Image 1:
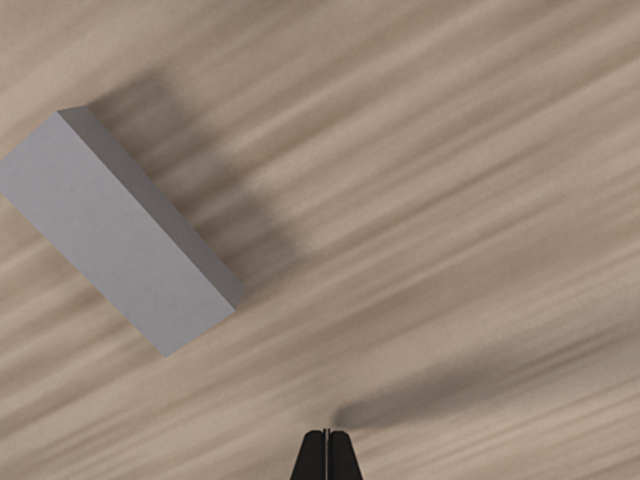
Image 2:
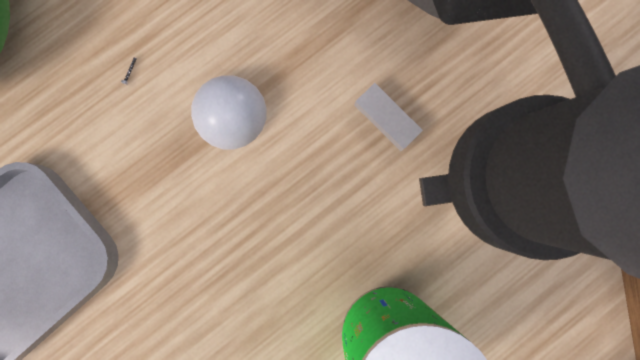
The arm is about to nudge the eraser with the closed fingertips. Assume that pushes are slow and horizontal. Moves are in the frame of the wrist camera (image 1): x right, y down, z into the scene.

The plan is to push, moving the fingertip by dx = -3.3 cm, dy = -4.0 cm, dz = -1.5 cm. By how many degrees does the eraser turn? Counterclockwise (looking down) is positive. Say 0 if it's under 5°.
0

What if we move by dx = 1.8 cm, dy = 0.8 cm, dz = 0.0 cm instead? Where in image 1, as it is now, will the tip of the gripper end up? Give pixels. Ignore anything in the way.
(392, 469)

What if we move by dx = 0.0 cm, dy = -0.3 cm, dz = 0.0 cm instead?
(326, 428)

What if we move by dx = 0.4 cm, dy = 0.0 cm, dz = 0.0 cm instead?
(340, 438)
